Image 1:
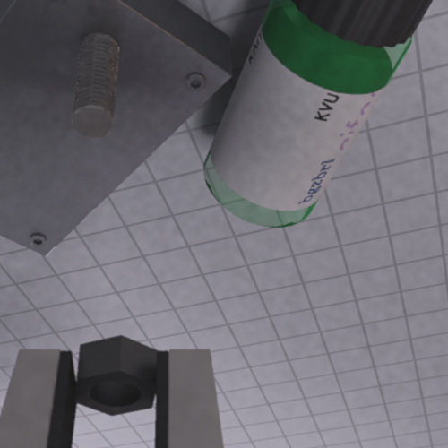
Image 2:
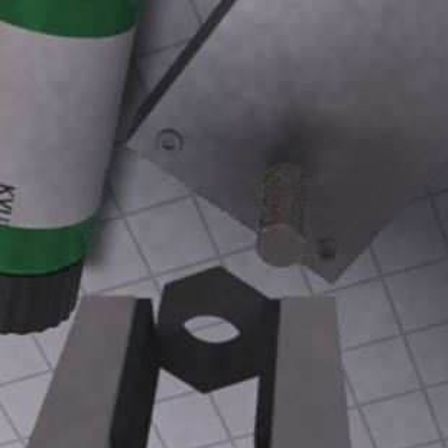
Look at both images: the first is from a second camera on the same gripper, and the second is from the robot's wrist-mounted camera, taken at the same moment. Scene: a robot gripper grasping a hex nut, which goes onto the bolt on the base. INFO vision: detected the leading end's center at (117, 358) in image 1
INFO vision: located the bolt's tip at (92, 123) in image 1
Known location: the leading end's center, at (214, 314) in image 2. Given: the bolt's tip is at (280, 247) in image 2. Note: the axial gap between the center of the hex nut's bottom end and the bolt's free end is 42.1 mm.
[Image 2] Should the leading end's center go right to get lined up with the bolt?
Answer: Yes

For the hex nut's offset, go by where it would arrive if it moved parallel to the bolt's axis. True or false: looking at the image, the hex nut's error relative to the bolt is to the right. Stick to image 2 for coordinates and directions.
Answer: False

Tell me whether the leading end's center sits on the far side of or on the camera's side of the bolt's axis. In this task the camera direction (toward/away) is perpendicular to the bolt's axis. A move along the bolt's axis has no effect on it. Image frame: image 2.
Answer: Camera's side

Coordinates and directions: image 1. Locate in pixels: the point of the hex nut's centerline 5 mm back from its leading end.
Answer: (116, 384)

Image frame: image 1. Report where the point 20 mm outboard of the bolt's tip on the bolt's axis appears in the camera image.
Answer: (84, 201)

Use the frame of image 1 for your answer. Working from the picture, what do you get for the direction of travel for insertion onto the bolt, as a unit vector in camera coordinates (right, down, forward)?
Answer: [0.00, -0.78, 0.63]

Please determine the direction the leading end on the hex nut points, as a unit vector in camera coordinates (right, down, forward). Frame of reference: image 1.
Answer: [0.00, -0.78, 0.62]

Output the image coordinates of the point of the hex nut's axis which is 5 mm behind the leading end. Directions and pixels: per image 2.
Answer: (210, 336)

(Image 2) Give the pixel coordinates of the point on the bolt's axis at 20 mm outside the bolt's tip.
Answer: (273, 316)

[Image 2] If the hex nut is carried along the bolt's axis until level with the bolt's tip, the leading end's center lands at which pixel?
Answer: (239, 164)

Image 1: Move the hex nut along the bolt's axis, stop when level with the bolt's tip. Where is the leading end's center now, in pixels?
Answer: (127, 178)
